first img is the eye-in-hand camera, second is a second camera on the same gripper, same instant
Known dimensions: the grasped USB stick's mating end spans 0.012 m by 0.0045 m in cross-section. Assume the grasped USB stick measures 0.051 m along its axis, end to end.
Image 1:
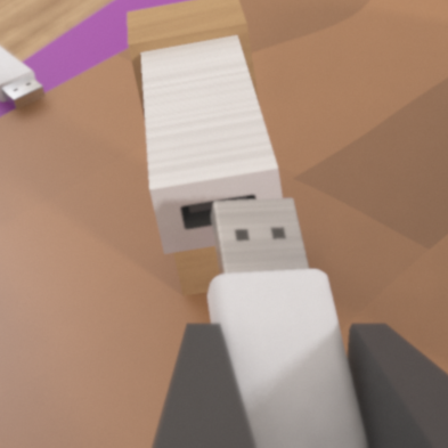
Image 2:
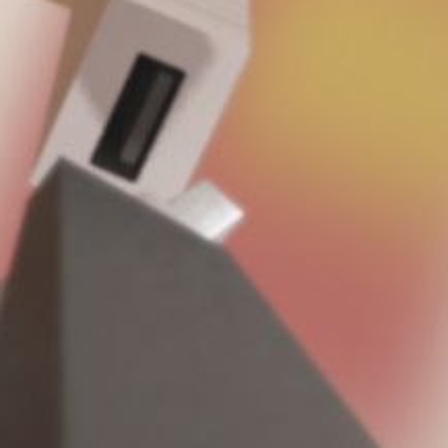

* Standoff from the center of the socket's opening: 9 mm
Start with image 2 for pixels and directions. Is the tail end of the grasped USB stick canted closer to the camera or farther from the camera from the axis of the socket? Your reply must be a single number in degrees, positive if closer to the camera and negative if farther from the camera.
9.7
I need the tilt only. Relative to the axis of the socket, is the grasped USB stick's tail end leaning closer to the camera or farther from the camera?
Closer
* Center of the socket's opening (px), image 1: (219, 212)
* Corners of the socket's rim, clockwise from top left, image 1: (179, 206), (255, 193), (259, 218), (184, 230)
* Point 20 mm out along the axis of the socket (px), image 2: (124, 230)
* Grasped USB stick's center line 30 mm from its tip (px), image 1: (291, 418)
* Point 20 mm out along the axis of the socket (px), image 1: (235, 299)
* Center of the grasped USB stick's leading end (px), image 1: (251, 206)
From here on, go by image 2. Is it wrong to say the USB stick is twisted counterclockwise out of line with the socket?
Yes
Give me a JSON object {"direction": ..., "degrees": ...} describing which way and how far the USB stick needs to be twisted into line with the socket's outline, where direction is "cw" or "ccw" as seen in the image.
{"direction": "ccw", "degrees": 11.5}
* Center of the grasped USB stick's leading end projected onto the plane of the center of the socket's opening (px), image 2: (187, 193)
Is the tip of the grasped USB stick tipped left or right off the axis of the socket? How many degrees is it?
Right, 22.6°
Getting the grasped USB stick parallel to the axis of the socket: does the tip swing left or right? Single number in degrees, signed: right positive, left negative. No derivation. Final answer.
-22.6
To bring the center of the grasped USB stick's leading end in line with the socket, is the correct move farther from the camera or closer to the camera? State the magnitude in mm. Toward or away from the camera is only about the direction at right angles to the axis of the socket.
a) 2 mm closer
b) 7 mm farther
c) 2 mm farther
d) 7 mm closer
d
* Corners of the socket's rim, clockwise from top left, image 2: (138, 50), (188, 71), (136, 185), (86, 164)
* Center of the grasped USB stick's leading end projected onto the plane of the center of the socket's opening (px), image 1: (243, 171)
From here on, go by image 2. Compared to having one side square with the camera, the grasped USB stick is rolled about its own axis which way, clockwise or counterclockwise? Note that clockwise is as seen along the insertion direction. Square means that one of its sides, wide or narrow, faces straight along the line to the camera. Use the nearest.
Counterclockwise
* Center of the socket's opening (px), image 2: (137, 118)
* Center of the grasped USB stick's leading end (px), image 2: (185, 243)
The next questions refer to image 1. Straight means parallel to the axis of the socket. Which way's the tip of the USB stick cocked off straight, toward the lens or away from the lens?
Toward
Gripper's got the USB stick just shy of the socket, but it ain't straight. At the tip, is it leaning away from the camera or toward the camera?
Toward
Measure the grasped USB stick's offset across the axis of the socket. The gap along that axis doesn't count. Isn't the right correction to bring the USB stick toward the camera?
No
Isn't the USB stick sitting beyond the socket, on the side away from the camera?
No
